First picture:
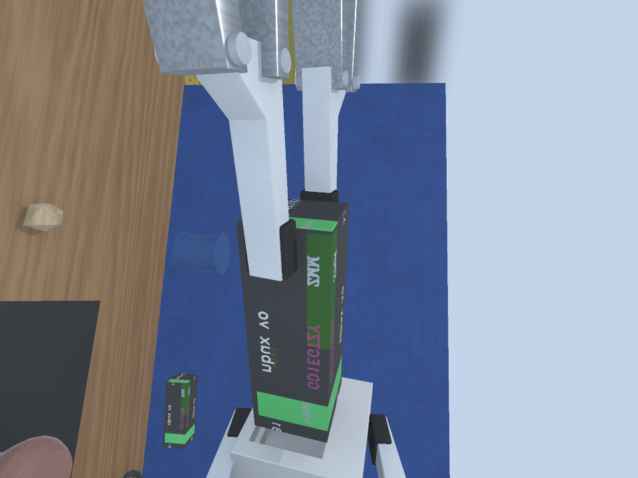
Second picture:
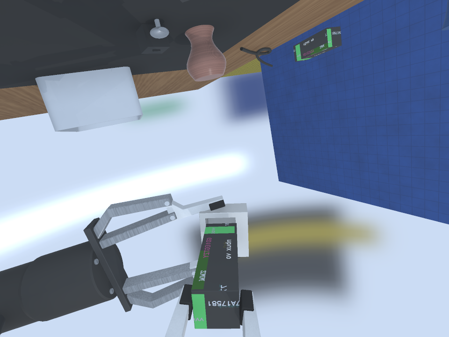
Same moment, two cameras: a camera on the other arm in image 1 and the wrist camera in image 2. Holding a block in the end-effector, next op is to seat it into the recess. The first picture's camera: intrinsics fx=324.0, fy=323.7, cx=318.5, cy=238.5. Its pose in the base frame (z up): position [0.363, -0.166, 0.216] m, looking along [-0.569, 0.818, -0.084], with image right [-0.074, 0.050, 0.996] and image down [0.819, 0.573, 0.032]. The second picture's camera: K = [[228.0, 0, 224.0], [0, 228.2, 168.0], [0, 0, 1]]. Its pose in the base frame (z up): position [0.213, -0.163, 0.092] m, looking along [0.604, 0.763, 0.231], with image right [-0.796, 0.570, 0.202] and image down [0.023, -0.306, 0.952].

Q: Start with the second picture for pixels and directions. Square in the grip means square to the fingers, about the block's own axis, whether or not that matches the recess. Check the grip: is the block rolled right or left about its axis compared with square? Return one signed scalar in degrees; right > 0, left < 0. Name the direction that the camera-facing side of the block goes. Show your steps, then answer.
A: Across its tip, its midline runs from [207, 237] to [237, 236]
Square in the fingers, that would run from [207, 235] to [237, 238]
So it's rolled about 7° left
Answer: -7
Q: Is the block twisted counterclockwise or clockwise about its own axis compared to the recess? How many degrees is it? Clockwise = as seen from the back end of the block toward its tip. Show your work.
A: Across its tip, its midline runs from [207, 237] to [237, 236]
Matched to the recess, that would run from [207, 237] to [237, 236]
So it's rolled about 0°
Answer: 0°
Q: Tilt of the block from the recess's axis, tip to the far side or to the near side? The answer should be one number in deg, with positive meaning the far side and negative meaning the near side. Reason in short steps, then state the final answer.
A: Tip at [222, 236]
50 mm back along its center line: [219, 274]
If it were straight, that would be at [219, 274]
The difference has a component of 0.0 px to the far side
At about 1.19 px/mm, that's 0.0 / 1.19 = 0.0 mm
Its back end leans asin(0.0 / 50) = 0° that way
Answer: 0
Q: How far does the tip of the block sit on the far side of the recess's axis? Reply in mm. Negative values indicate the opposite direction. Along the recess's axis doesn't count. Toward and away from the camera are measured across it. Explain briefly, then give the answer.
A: The second picture: tip at [222, 236], recess at [221, 231]
The first picture: tip at [301, 403], recess at [296, 416]
Let g be the gap along the axis, d the offset away from the second picture's camera, and s the offset to the right in the second picture
s ≈ 1.4 mm
In the second picture it looks 4.6 mm out along the axis: 0.5 g + 0.86 d - 0.01 s = 4.6
In the first picture it looks 4.4 mm out along the axis: 0.64 g - 0.34 d + 0.69 s = 4.4
Solving: g = 6.3 mm, d = 1.7 mm
Answer: 1.7
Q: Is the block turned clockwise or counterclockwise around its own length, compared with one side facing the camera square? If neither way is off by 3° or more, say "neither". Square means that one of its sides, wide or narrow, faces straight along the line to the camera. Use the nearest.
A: counterclockwise
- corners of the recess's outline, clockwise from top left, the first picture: [275, 383], [337, 395], [322, 459], [248, 440]
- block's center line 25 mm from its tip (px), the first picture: [300, 353]
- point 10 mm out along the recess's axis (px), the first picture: [295, 398]
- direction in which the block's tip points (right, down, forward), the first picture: [-0.01, 0.93, 0.37]
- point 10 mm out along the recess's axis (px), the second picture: [220, 237]
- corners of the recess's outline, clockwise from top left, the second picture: [205, 218], [235, 217], [236, 244], [207, 244]
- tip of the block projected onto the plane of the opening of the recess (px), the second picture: [222, 233]
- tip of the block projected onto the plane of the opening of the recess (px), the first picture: [301, 415]
